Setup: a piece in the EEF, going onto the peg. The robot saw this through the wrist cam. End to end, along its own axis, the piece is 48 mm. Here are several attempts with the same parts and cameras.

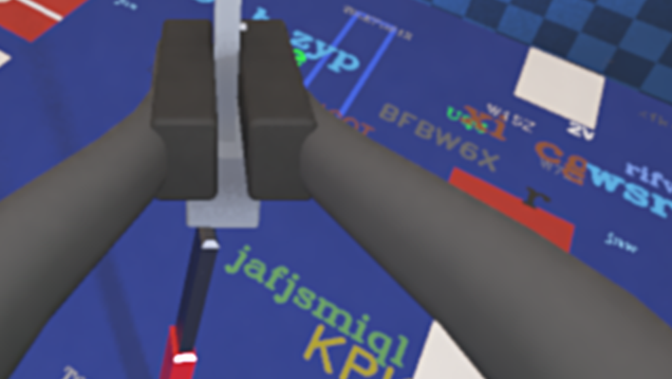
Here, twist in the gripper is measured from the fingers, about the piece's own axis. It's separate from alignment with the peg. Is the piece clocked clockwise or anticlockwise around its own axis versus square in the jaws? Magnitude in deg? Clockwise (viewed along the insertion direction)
1° clockwise

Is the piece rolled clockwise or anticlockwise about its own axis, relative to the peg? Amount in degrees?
9° clockwise

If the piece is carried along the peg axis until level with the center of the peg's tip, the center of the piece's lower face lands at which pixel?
(210, 238)

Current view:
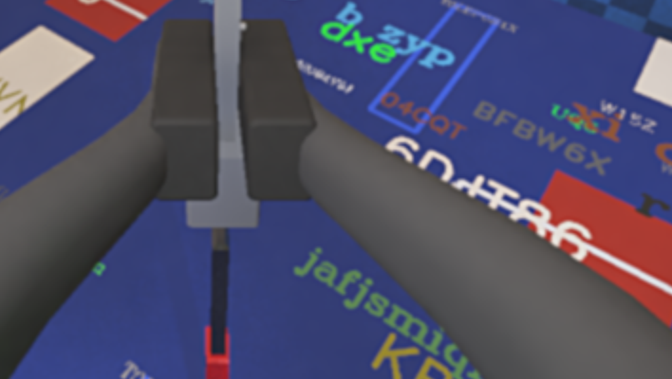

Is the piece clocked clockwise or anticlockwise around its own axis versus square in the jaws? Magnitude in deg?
0°

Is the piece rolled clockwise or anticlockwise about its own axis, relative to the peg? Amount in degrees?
0°

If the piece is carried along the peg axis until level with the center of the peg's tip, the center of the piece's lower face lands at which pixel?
(220, 232)

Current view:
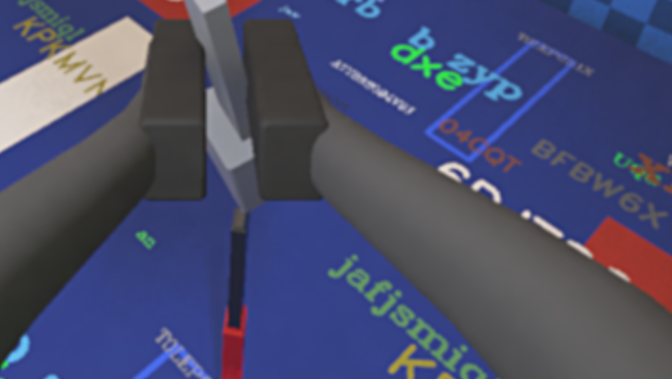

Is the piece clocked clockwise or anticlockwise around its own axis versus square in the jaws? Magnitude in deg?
26° anticlockwise

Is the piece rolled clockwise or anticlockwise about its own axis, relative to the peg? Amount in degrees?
35° anticlockwise

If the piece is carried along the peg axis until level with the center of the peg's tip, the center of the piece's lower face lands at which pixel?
(247, 247)

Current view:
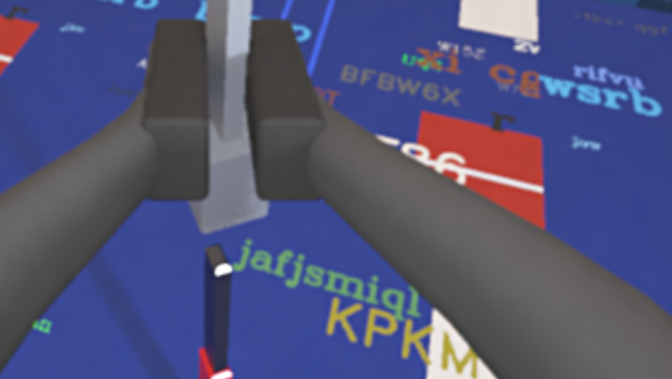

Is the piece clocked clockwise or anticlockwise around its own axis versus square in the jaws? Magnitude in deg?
20° anticlockwise

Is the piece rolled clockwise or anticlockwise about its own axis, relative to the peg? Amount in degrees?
0°

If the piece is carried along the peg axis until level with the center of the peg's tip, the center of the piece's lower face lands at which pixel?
(218, 255)

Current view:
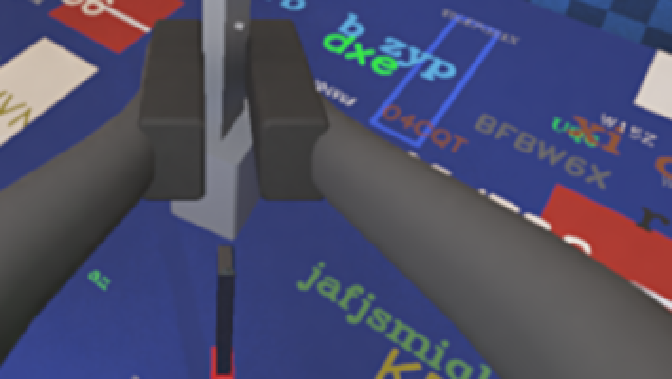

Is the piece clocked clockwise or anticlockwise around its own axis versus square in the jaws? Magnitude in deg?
28° clockwise

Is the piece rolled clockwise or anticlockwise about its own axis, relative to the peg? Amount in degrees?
28° clockwise

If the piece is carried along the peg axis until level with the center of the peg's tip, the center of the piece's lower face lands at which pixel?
(219, 257)
